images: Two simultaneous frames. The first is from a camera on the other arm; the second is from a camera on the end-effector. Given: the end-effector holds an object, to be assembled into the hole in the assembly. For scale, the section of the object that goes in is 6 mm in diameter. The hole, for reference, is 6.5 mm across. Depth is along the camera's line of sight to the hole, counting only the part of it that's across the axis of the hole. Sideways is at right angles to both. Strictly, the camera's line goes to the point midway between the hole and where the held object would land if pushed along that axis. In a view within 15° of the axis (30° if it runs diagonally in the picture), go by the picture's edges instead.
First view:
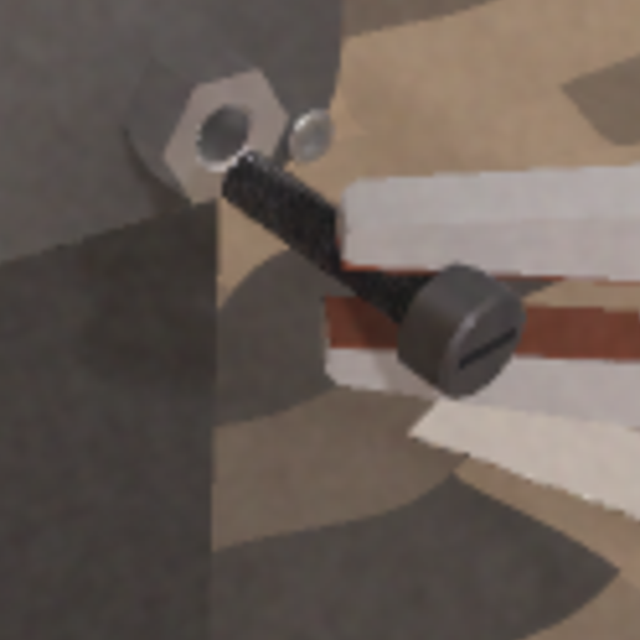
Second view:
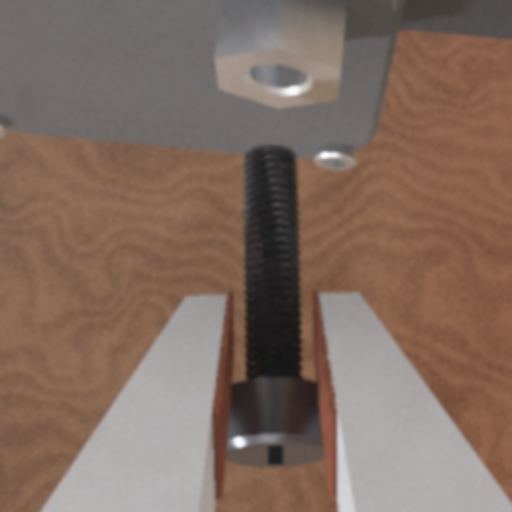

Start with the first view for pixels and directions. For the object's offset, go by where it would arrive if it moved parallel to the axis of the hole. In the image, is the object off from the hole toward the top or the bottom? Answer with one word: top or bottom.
bottom
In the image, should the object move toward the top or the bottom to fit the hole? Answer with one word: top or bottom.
top
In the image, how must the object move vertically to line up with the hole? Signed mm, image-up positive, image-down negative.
+2.3 mm
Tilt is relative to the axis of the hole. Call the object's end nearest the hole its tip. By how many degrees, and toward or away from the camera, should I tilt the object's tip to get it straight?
11 degrees, away from the camera.
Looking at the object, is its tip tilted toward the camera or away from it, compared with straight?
toward
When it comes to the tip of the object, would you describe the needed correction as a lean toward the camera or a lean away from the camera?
Away
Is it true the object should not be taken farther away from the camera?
No
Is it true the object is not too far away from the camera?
Yes
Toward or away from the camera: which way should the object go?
Away from the camera
